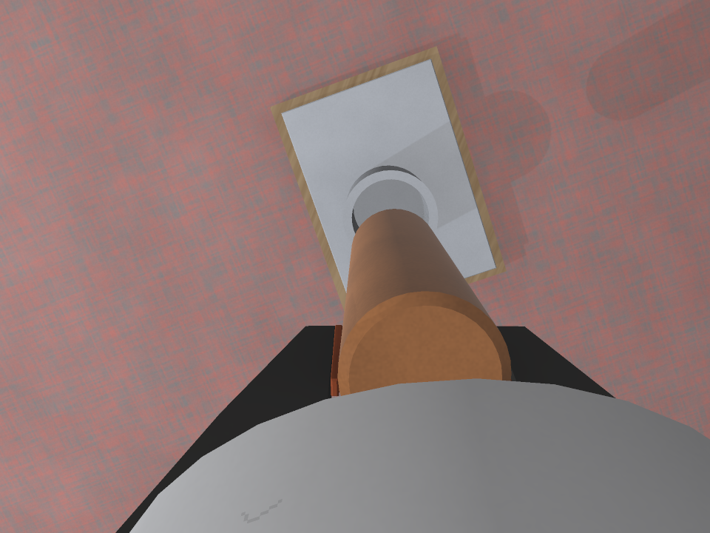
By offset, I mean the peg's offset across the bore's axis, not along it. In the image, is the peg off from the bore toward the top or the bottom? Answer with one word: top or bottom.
bottom
